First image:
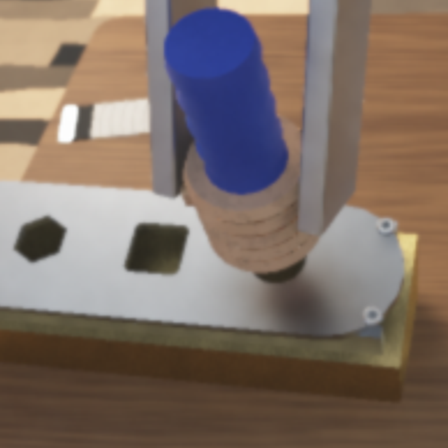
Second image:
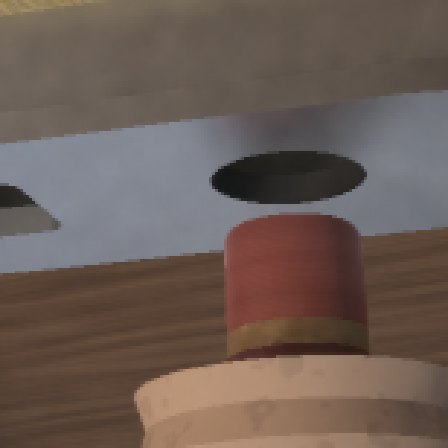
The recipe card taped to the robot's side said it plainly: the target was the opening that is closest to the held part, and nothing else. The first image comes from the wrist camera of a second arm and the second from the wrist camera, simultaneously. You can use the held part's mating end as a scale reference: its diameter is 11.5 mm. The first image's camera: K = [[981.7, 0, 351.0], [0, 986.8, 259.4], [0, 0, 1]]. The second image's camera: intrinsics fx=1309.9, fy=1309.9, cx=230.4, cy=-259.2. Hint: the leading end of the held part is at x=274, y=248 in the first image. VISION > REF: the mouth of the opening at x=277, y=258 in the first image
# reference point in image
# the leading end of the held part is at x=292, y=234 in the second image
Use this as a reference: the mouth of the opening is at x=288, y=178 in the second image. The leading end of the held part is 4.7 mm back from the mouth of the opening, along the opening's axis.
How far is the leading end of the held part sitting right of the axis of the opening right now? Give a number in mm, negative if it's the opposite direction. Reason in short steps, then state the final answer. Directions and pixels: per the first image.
Tip at x=274, y=248, opening at x=277, y=258
Gap along the axis ≈ 4.7 mm
Pushed straight in, it lands at x=277, y=258
Its miss has a component of 0.0 px right
Scale that way ≈ 4.32 px/mm
Offset = 0.0 / 4.32 = 0.0 mm
Answer: 0.0

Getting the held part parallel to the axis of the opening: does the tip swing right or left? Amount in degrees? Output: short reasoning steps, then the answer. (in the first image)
Tip at x=274, y=248
50 mm back along its center line: x=230, y=110
If it were straight, that would be at x=230, y=110
The difference has a component of 0.1 px left
At about 5.45 px/mm, that's 0.1 / 5.45 = 0.0 mm
Its back end leans asin(0.0 / 50) = 0° that way
Answer: 0°
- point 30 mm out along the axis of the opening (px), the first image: x=254, y=185
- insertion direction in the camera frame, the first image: [0.09, 0.49, 0.86]
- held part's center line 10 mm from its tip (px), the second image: x=299, y=362
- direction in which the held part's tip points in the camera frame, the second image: [-0.03, -0.80, 0.60]
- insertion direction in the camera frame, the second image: [-0.03, -0.80, 0.60]
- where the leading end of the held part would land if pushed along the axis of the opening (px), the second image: x=288, y=178

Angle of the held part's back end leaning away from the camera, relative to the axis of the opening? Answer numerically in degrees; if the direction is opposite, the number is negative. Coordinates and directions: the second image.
0

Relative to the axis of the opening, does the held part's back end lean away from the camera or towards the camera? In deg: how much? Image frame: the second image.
0°
